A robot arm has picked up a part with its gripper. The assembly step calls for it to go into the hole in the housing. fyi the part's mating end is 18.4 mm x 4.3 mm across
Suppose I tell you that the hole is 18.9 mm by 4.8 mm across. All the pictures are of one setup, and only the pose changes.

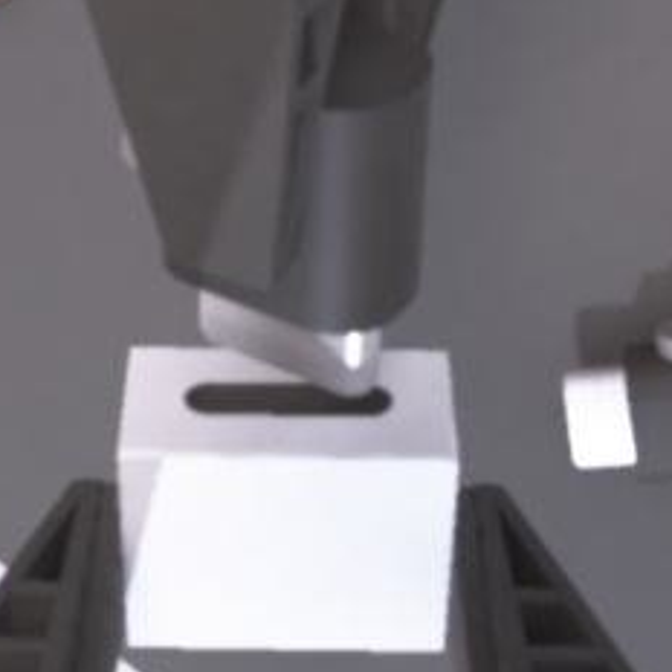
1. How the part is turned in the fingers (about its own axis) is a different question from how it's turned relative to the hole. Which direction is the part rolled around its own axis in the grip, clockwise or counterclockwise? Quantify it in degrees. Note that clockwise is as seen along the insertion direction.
Clockwise, 6.2 deg
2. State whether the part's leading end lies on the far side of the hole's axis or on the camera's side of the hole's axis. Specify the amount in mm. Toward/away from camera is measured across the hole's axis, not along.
Far side, 4.0 mm
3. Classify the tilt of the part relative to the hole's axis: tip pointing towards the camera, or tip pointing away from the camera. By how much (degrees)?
0.0 deg
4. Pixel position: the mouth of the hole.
(288, 399)
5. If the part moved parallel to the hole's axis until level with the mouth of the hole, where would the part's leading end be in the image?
(287, 371)

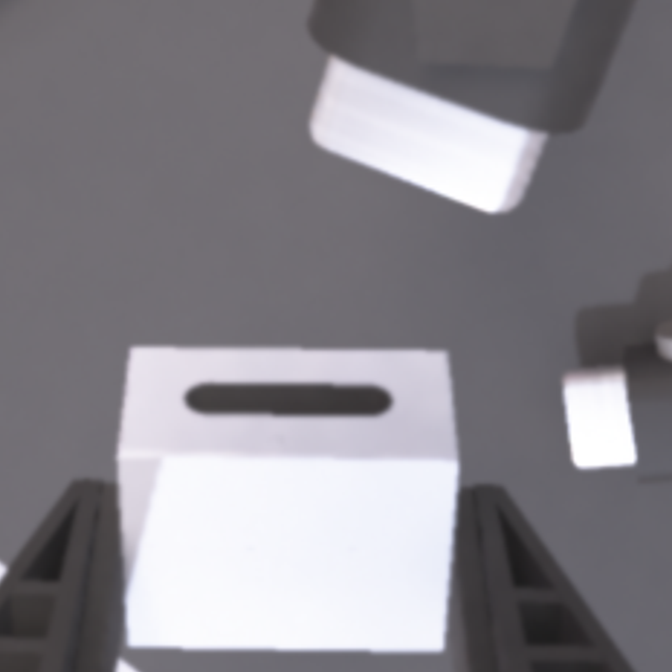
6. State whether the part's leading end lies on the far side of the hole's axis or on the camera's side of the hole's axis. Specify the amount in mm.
Camera's side, 0.1 mm
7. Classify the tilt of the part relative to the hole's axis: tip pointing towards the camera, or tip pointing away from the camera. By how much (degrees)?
Towards, 2.6 deg
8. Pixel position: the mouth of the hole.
(288, 399)
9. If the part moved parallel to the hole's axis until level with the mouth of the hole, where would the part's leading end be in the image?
(398, 403)

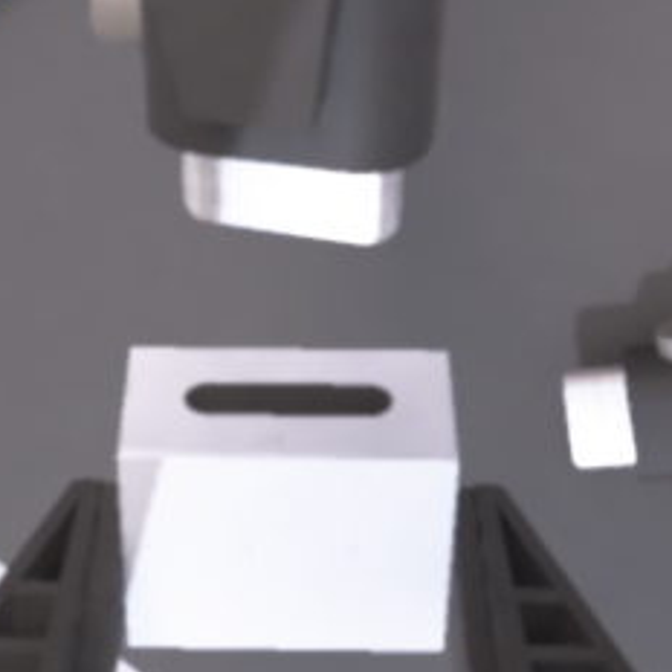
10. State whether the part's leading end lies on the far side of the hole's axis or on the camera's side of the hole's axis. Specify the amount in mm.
0.0 mm
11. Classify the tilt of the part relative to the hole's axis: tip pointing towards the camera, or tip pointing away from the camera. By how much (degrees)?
Away, 2.6 deg
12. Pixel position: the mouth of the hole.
(288, 399)
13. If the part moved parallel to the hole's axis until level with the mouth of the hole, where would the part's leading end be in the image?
(288, 399)

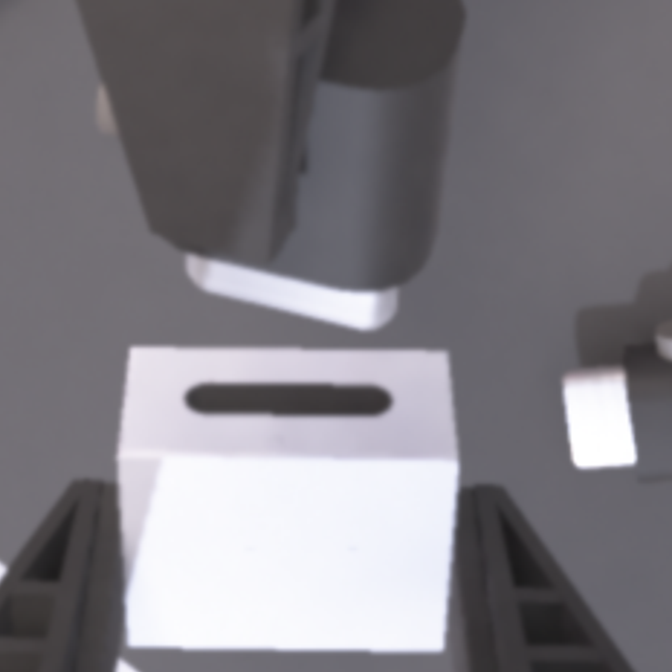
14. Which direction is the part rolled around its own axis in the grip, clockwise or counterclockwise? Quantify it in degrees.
Counterclockwise, 8.3 deg
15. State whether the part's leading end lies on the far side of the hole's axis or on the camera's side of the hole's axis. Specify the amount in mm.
Camera's side, 1.8 mm
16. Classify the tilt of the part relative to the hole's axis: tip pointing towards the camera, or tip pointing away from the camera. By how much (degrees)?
Away, 13.3 deg
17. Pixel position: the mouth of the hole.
(288, 399)
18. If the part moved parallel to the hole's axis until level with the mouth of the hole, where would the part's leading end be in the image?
(289, 411)

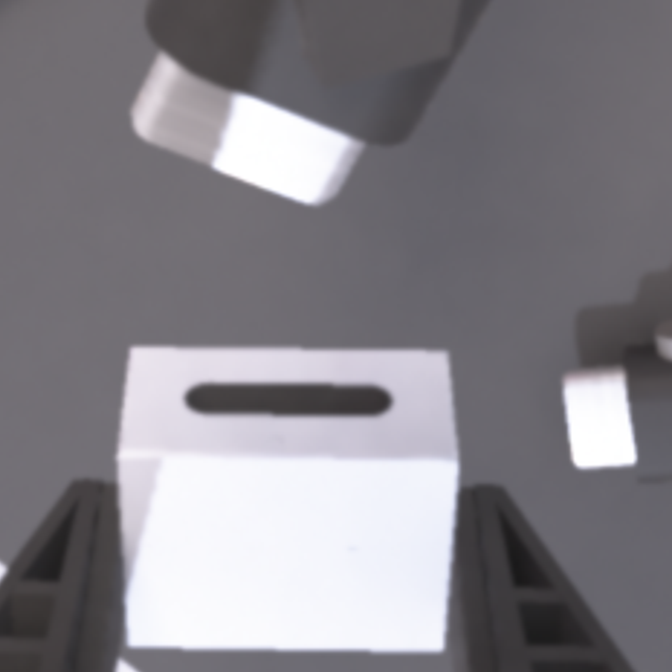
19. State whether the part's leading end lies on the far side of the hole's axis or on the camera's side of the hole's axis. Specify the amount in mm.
Far side, 0.4 mm
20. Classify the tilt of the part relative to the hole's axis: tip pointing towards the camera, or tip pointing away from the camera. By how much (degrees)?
Away, 2.5 deg
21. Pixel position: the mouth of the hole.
(288, 399)
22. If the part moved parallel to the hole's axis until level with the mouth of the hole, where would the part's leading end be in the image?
(234, 396)

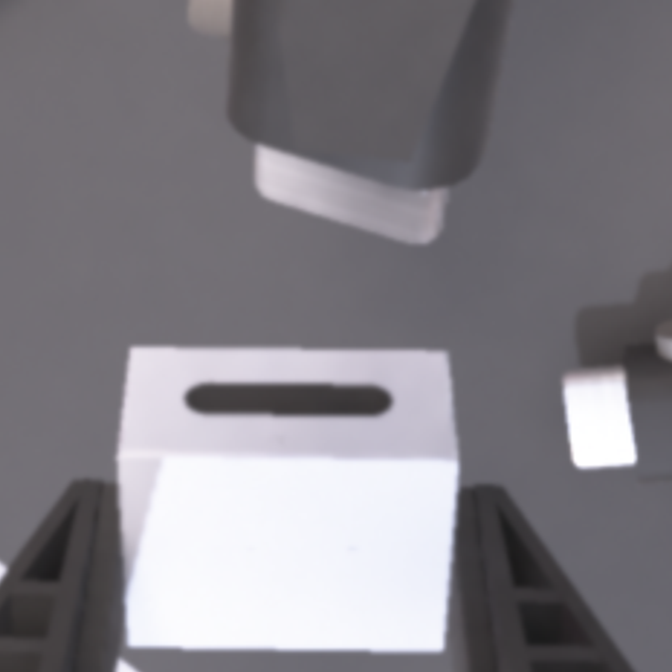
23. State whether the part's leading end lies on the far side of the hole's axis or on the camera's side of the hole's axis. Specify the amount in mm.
Far side, 14.4 mm
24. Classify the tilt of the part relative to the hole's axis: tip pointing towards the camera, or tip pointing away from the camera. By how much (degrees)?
Away, 6.6 deg
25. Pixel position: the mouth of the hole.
(288, 399)
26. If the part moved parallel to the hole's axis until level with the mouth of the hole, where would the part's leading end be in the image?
(343, 305)

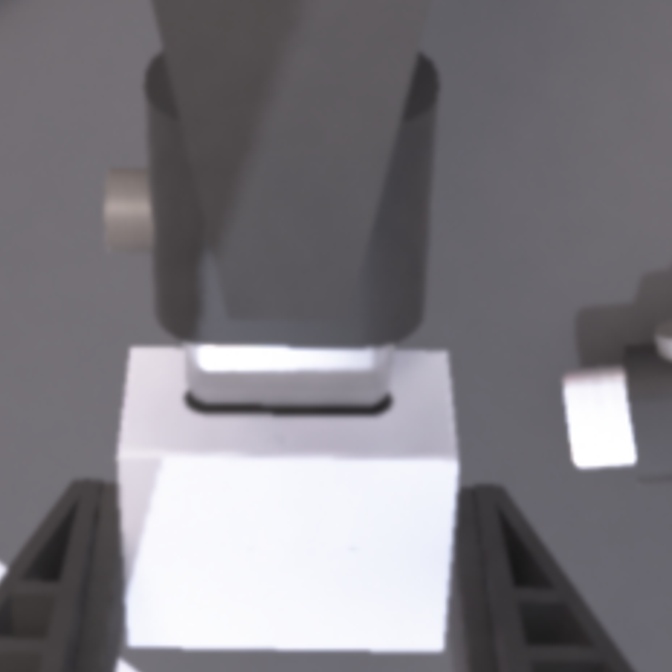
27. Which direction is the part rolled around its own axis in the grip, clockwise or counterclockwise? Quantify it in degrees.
0.0 deg
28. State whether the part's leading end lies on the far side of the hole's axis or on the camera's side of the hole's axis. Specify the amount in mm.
0.0 mm
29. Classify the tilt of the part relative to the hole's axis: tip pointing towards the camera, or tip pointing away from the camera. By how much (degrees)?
0.0 deg
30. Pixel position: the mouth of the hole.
(288, 399)
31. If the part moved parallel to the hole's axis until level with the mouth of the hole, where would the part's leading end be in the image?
(288, 399)

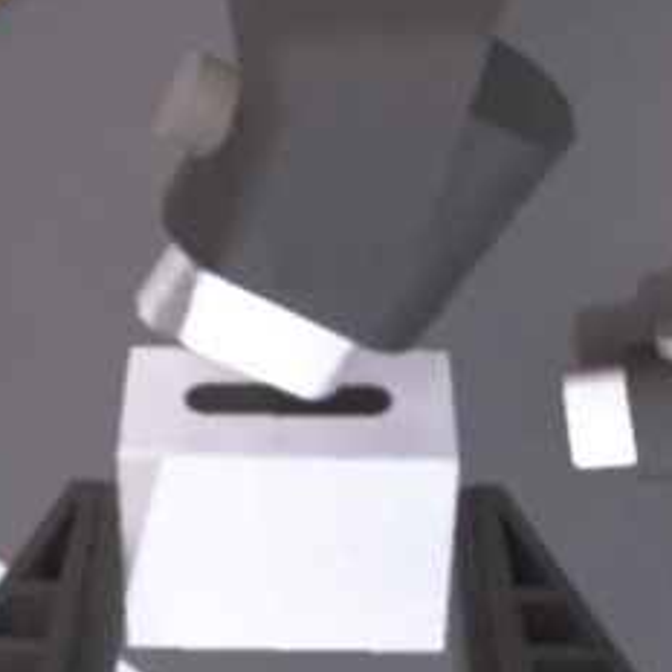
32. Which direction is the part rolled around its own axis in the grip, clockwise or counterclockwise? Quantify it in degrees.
0.0 deg
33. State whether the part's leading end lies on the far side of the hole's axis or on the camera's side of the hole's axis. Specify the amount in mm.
Camera's side, 9.3 mm
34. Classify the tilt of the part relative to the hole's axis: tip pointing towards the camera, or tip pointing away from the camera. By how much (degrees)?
Away, 0.8 deg
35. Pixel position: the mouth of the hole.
(288, 399)
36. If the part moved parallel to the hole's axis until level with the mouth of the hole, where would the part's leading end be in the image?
(234, 467)
